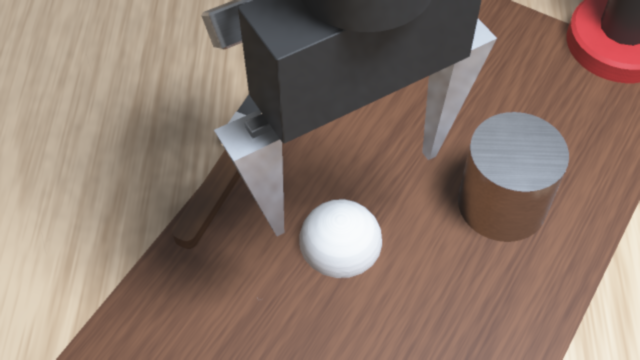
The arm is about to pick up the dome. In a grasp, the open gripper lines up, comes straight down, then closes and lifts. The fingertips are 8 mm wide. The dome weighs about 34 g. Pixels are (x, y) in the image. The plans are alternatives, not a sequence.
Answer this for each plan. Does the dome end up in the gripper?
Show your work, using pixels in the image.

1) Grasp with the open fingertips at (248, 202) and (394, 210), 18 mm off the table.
Way in: clear.
The fingers overlap it by 9 mm from their tips.
They meet a corner or a slope.
That's too steep for friction to hold.
Answer: No

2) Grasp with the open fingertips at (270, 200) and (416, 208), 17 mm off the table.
Way in: clear.
The fingers overlap it by 8 mm from their tips.
They meet a corner or a slope.
That's too steep for friction to hold.
Answer: No
